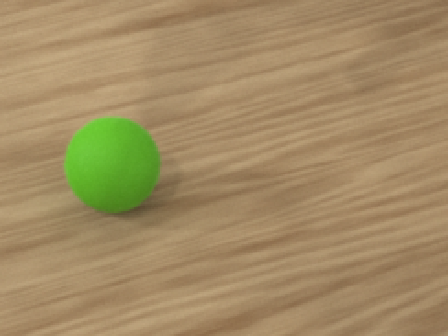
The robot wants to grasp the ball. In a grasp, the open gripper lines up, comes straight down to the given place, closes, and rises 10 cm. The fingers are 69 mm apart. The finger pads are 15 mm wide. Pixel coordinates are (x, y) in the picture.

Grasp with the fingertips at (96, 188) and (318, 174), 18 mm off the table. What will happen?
A finger hits the ball on the way in.
